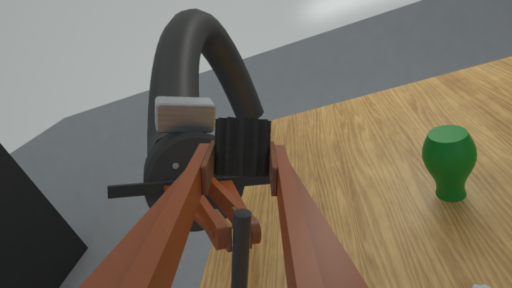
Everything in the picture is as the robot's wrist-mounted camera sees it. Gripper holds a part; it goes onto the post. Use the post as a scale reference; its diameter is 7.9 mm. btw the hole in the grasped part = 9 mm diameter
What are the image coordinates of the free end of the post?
(242, 212)
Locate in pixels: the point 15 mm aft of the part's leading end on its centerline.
(242, 140)
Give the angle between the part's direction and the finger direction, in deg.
113
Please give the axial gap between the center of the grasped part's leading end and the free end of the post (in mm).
16
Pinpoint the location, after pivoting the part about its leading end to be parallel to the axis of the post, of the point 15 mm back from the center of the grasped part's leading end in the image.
(243, 141)
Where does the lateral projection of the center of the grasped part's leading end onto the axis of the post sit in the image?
(244, 179)
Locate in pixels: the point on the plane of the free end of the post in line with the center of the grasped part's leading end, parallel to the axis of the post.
(240, 207)
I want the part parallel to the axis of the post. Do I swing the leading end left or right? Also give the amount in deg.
1° left
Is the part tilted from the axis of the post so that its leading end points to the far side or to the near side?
near side
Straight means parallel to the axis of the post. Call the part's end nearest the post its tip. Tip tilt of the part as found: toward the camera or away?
As found, the tip is tilted 19° toward the camera.
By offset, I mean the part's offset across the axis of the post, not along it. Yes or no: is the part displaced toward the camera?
No
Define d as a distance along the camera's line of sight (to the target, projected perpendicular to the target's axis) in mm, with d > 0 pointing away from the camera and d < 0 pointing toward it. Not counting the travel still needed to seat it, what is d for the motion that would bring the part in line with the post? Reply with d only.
-5
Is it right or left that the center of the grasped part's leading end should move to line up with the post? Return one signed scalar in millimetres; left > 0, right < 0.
-1
